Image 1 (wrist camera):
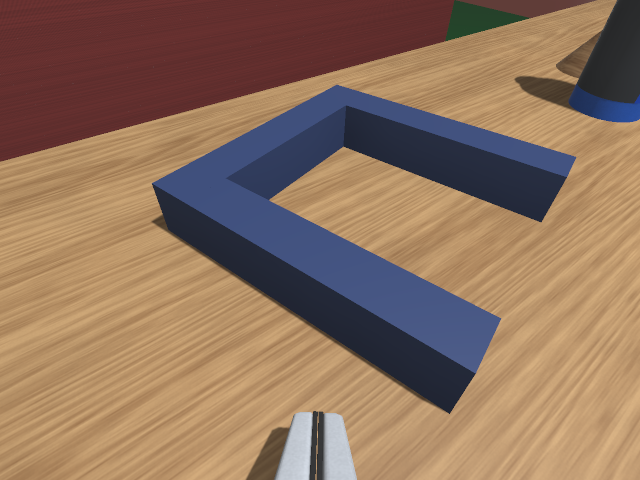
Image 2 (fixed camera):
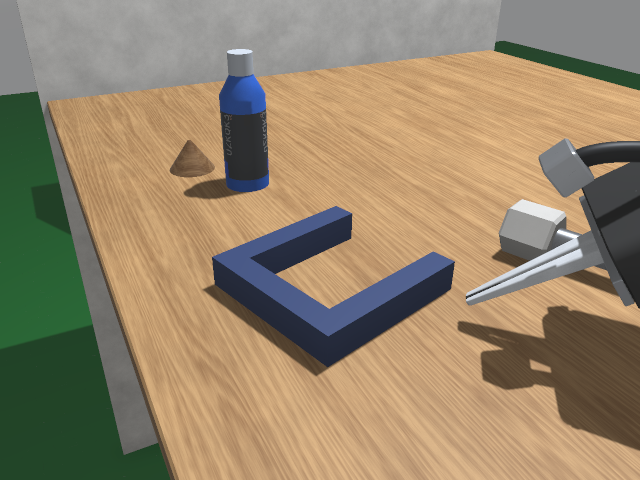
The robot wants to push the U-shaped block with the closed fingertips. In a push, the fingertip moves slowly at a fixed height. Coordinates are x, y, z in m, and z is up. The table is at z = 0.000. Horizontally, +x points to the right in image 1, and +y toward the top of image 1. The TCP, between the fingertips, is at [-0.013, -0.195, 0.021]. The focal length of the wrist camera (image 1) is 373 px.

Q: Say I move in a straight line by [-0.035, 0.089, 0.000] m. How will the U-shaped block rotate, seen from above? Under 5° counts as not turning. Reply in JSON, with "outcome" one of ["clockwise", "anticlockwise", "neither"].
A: {"outcome": "clockwise"}

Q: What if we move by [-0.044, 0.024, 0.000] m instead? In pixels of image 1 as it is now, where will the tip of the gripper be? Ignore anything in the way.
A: [182, 341]
